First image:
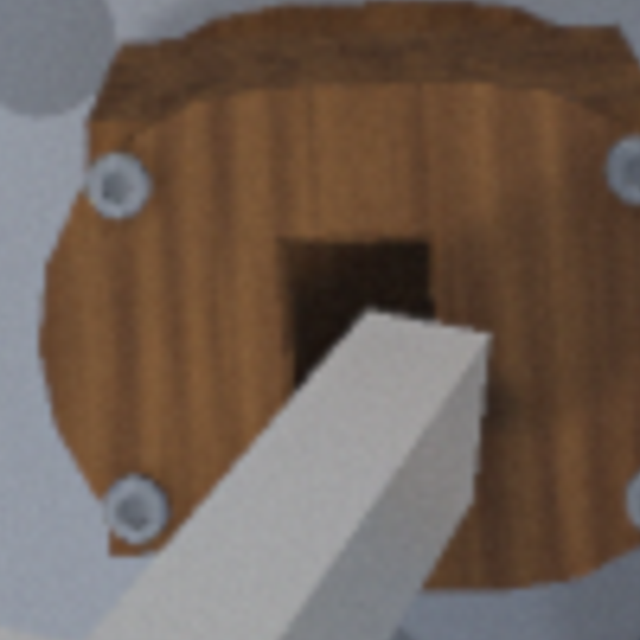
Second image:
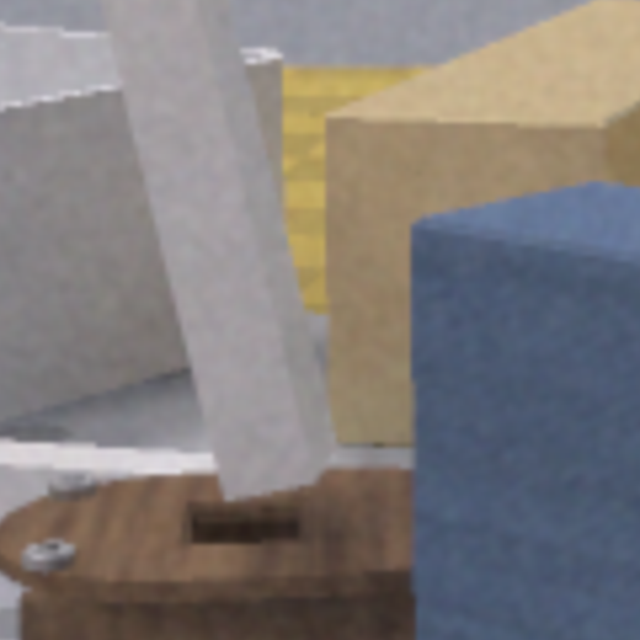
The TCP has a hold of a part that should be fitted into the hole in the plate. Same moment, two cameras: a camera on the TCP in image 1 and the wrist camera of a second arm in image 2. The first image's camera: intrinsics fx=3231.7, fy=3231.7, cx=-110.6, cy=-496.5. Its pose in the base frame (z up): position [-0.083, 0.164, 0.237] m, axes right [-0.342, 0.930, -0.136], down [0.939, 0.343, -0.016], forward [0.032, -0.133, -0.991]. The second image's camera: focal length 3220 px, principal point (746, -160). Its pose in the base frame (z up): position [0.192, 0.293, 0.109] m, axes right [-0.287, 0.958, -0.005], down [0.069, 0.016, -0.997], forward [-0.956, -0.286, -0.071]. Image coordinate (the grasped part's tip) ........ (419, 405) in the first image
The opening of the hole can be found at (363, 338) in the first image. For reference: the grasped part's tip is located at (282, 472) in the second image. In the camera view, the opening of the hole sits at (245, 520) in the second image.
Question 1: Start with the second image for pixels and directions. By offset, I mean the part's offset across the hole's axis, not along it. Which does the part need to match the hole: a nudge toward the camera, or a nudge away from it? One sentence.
It needs a nudge away from the camera.

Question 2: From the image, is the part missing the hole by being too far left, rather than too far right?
No

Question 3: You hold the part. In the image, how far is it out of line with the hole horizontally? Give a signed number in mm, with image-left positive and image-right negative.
-3.0 mm

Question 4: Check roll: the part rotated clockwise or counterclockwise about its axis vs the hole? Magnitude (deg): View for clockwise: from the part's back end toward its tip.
Clockwise, 9 degrees

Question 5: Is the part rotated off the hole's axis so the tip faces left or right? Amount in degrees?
Right, 13 degrees

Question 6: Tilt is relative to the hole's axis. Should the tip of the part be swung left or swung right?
It should be swung left.
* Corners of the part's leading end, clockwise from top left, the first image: (368, 310), (490, 334), (472, 501), (350, 475)
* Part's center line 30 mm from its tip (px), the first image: (304, 566)
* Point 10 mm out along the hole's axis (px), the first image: (365, 379)
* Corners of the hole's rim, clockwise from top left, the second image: (194, 503), (301, 499), (298, 539), (186, 543)
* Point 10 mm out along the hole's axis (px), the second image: (243, 397)
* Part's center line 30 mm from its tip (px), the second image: (192, 106)
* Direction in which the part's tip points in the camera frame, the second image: [0.22, 0.97, 0.11]
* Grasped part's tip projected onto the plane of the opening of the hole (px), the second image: (283, 529)
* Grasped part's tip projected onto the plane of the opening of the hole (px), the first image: (417, 385)
